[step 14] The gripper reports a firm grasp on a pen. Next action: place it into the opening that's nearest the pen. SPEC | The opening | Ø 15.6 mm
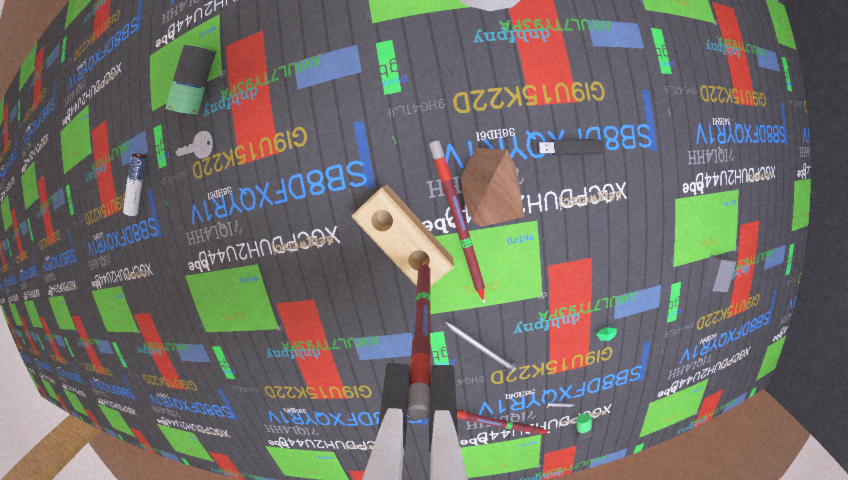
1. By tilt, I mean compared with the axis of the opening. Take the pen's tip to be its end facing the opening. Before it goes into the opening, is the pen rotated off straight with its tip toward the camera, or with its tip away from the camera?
It's rotated with its tip toward the camera.

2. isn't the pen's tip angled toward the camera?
yes

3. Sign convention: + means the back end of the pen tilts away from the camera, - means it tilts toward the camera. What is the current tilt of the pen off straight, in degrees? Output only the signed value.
+5

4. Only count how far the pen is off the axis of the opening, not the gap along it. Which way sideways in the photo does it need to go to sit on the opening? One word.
left

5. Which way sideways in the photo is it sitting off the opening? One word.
right

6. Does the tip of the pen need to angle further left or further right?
Further right

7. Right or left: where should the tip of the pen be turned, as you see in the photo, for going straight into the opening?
right
